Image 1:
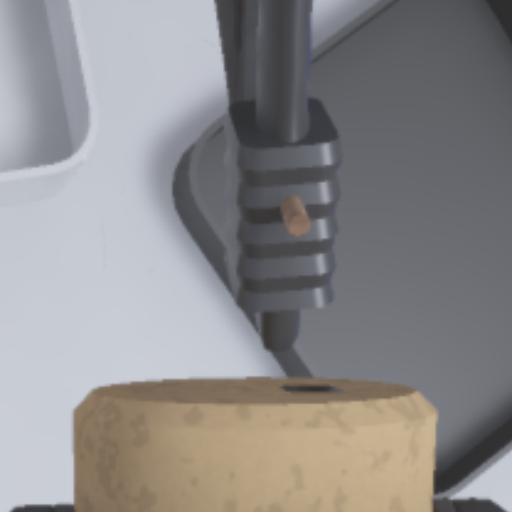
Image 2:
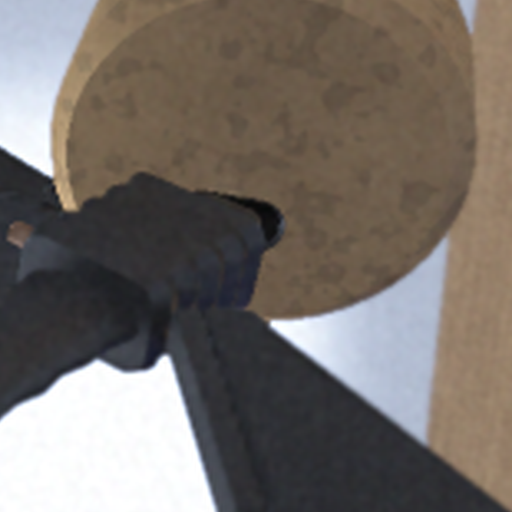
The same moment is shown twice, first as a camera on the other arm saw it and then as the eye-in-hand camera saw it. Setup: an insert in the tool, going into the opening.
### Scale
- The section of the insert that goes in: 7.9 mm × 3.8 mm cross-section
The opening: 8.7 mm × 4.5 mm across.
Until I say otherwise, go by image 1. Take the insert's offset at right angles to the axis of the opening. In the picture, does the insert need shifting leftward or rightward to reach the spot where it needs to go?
It needs shifting rightward.
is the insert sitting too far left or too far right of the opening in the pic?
too far left
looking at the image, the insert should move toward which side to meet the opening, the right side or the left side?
the right side
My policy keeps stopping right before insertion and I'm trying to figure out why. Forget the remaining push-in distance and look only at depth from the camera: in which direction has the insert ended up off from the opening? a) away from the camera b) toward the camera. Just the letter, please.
b
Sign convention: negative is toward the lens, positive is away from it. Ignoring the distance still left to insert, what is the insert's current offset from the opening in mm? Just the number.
-0.6
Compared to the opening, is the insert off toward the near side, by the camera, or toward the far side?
Toward the near side, 0.6 mm.
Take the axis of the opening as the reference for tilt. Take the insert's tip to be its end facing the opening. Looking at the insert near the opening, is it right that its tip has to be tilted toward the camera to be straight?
Yes
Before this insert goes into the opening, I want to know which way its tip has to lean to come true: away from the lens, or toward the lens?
Toward the lens
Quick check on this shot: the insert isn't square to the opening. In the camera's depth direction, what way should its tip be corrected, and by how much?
Toward the camera, 27°
